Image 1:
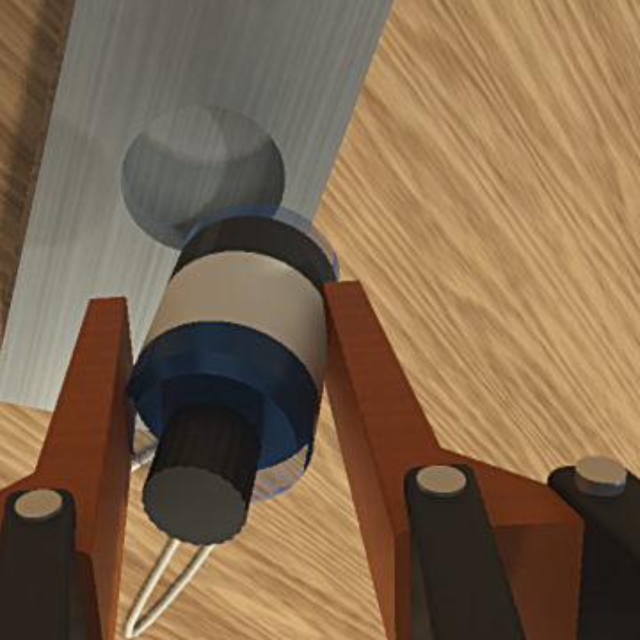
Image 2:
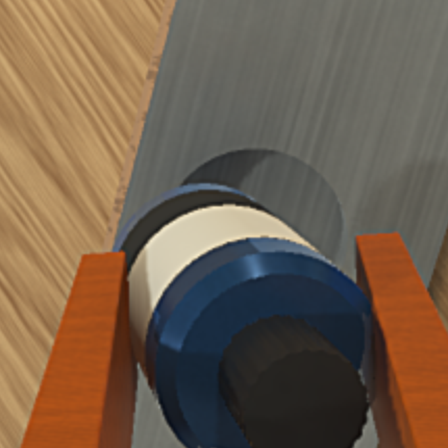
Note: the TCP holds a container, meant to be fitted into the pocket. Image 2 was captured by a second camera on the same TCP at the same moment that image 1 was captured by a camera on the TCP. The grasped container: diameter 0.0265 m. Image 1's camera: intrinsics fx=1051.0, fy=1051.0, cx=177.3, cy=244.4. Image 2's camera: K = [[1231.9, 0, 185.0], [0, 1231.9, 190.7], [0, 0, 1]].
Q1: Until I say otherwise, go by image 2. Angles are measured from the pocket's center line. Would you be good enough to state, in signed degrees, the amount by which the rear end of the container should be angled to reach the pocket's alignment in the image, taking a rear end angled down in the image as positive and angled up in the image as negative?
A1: +2°

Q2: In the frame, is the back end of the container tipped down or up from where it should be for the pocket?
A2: up

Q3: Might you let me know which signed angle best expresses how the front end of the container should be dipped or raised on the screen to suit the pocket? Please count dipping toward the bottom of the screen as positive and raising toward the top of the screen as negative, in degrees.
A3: -2°

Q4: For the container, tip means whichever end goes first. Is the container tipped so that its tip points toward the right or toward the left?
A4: Its tip points toward the left.

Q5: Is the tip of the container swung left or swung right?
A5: It's swung left.

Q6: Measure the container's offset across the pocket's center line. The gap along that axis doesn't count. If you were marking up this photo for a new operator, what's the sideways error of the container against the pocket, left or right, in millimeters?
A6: Left, 9.1 mm

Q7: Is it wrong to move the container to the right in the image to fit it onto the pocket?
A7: No

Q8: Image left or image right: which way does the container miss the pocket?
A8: Image left

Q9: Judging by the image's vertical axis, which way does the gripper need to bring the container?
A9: Down

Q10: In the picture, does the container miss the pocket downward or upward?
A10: It misses upward in the picture.
